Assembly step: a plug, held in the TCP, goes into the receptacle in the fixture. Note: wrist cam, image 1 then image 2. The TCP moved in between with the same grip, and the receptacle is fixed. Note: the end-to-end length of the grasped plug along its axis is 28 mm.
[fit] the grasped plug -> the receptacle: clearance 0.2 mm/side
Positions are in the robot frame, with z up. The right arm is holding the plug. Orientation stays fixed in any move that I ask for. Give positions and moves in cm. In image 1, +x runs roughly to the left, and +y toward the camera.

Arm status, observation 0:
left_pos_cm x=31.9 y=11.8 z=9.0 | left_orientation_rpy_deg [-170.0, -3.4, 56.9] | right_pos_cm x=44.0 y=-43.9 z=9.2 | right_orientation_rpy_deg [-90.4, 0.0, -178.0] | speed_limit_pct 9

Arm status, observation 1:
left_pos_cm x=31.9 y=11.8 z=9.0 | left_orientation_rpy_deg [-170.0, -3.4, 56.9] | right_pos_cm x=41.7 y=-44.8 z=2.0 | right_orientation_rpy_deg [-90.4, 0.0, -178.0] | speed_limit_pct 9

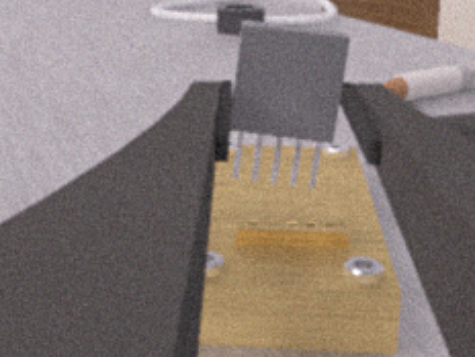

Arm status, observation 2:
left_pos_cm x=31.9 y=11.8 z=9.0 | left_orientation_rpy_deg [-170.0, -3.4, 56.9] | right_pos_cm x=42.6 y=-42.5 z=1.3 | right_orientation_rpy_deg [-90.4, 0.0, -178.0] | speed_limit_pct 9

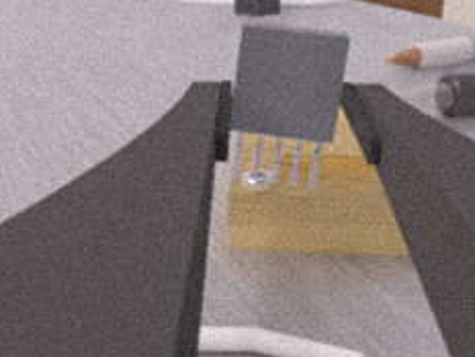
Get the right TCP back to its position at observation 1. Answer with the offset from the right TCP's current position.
x=-0.9 y=-2.3 z=0.7

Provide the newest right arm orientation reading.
[-90.4, 0.0, -178.0]

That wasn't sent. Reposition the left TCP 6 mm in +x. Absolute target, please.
x=32.5 y=11.8 z=9.0
